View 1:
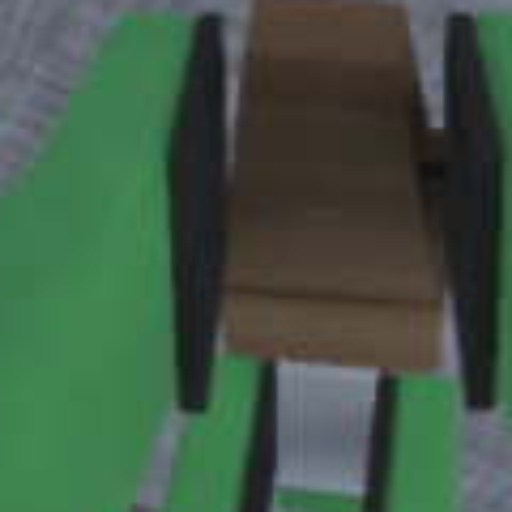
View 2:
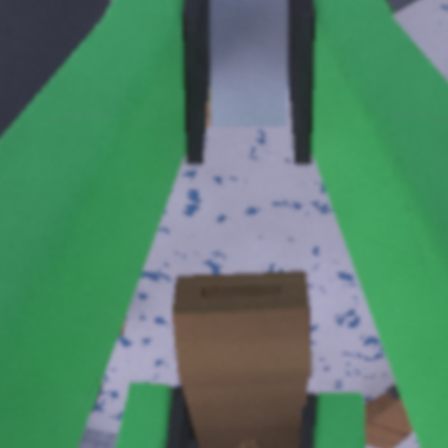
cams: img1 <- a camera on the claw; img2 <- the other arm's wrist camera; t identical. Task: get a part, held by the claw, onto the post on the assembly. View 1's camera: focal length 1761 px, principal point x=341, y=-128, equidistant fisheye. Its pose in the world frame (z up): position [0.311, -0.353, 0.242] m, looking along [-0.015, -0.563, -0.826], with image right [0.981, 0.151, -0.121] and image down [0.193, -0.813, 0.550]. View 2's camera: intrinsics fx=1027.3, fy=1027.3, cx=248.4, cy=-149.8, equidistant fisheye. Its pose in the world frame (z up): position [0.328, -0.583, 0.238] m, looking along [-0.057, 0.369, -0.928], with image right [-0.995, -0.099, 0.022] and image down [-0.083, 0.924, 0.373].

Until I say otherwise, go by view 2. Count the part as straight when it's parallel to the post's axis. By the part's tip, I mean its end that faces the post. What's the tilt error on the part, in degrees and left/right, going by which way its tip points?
3° left

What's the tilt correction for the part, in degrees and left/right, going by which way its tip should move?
3° right

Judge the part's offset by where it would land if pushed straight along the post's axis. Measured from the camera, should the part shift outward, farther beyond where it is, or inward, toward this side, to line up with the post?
Outward

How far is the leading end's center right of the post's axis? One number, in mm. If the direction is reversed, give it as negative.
-1.2

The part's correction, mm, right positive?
1.2 mm

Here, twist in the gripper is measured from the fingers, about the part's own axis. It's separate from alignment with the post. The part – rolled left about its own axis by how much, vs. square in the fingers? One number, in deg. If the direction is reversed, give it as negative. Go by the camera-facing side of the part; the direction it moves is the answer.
-7
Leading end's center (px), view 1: x=337, y=313
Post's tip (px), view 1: x=327, y=367
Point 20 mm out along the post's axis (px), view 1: x=331, y=276
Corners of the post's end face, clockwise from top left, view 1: x=278, y=352, x=378, y=363, x=376, y=381, x=276, y=370
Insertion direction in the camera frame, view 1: [-0.03, 0.66, 0.75]
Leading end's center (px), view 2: x=240, y=291
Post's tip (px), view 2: x=248, y=123
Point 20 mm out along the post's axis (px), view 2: x=248, y=247
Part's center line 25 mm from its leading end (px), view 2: x=249, y=423
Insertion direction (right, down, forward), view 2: [0.00, -0.99, -0.13]
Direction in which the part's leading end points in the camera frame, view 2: [-0.05, -0.99, -0.13]
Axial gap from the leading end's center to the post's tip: 24.0 mm
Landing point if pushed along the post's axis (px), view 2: x=240, y=140
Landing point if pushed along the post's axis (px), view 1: x=332, y=419
